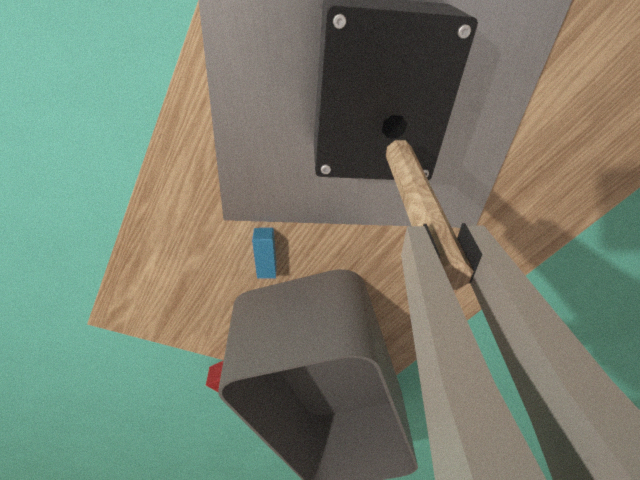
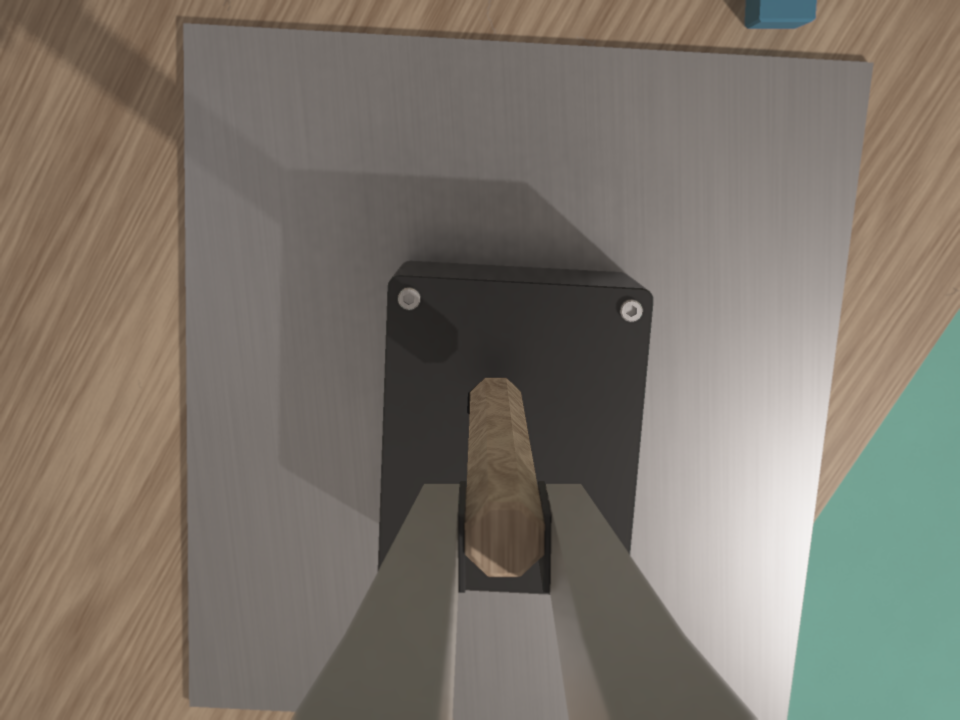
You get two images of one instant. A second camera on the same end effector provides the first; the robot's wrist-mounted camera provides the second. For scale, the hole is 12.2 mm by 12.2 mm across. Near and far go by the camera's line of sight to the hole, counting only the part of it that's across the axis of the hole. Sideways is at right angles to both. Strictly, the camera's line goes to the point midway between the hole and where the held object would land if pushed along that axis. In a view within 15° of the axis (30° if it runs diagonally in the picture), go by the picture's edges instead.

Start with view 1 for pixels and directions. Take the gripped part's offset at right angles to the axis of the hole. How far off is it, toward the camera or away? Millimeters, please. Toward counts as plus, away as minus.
-4 mm

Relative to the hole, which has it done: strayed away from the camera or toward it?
away

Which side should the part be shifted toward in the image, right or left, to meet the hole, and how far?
Right, 3 mm
